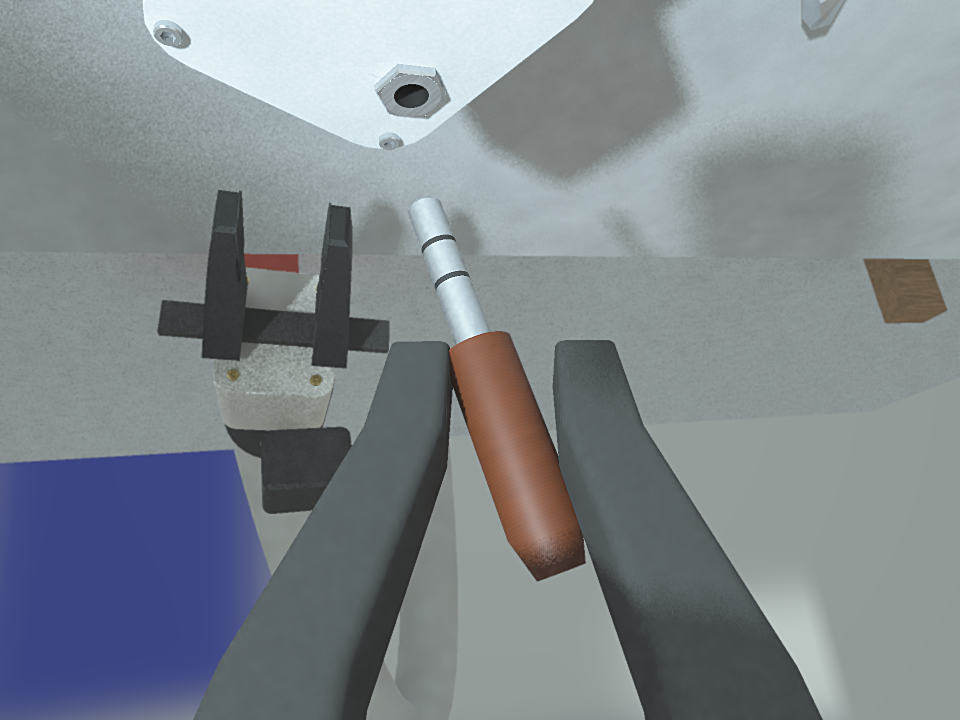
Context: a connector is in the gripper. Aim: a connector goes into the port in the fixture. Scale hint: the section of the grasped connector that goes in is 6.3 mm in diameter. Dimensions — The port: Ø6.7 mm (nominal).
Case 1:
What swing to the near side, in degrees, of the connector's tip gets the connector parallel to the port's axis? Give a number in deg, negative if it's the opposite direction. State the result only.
1
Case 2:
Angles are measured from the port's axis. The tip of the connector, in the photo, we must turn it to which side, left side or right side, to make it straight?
right
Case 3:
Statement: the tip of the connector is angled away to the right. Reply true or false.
false
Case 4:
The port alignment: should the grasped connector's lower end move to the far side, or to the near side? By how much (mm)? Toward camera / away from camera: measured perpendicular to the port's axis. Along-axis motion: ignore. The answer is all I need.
1.5 mm to the near side
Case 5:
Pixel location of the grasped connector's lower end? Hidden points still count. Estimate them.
(422, 204)
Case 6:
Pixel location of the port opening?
(411, 96)
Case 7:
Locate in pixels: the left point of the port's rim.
(393, 97)
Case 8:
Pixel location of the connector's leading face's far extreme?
(423, 210)
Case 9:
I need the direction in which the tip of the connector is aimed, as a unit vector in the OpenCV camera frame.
[-0.33, -0.88, 0.33]
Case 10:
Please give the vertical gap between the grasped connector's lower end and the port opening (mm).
23.1
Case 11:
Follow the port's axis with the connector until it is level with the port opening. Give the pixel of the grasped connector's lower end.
(412, 101)
